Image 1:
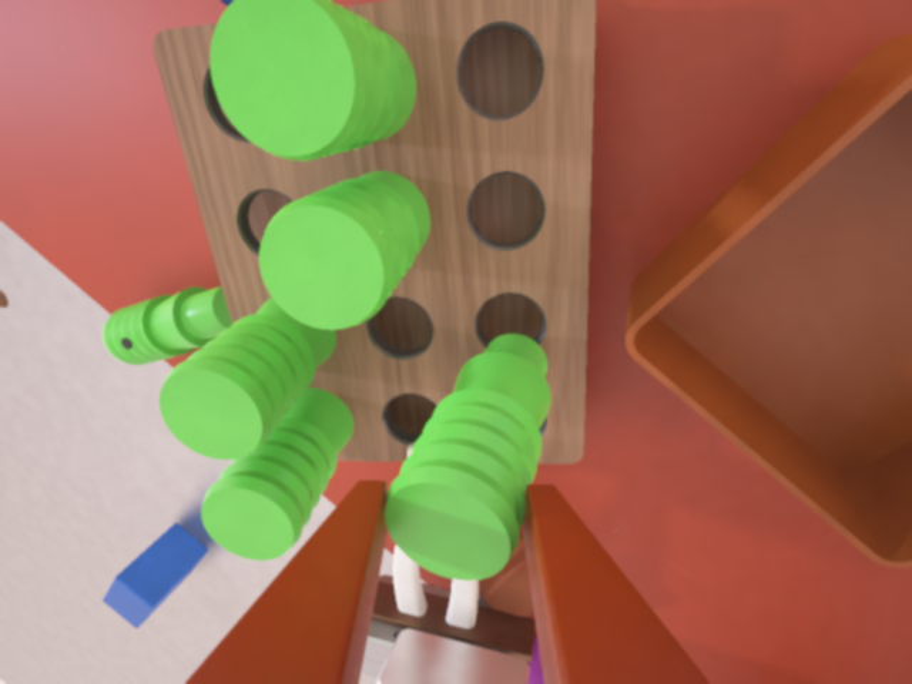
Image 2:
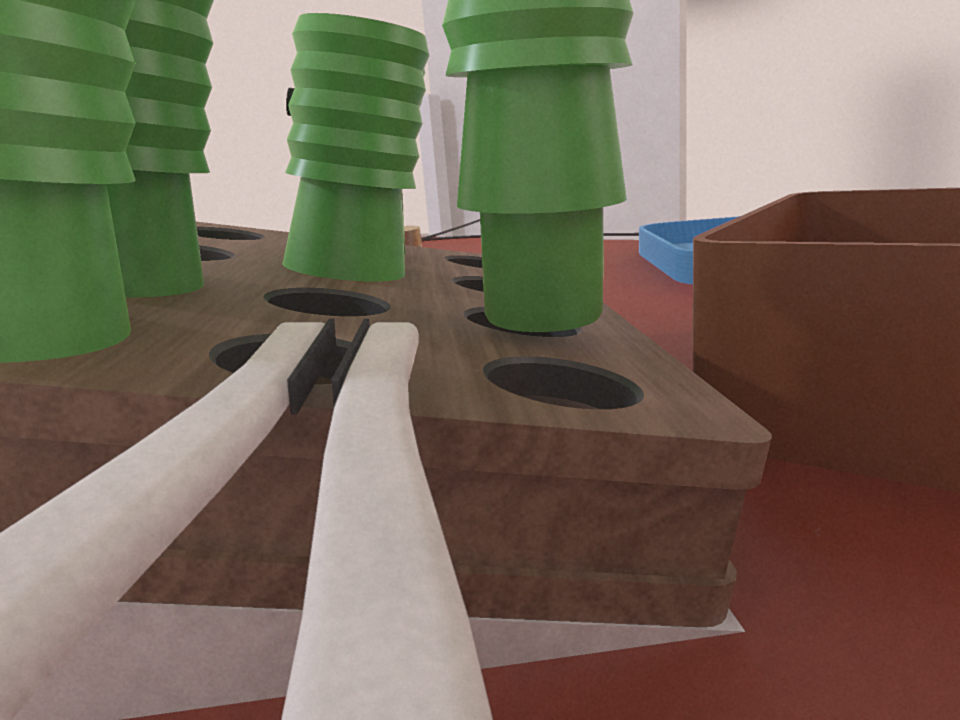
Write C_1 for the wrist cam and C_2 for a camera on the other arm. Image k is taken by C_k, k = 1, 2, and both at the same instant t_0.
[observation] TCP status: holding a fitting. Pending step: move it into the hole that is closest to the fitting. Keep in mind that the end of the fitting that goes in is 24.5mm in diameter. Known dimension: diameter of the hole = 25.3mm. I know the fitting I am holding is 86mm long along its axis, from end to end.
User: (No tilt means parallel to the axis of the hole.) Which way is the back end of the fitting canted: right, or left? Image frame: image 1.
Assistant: It's canted left.
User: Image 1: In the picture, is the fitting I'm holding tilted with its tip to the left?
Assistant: No
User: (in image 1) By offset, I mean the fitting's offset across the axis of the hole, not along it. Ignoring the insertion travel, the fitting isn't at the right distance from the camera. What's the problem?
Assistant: It's too far from the camera.
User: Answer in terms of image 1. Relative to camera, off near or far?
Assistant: Far
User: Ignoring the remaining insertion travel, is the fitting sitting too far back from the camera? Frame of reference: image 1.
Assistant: Yes.
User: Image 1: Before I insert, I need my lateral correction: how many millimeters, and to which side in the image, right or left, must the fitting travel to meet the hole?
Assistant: 2.9 mm, left
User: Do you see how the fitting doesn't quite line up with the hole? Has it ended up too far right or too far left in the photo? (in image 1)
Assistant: It's ended up too far right.
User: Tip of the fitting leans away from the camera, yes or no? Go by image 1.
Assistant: No
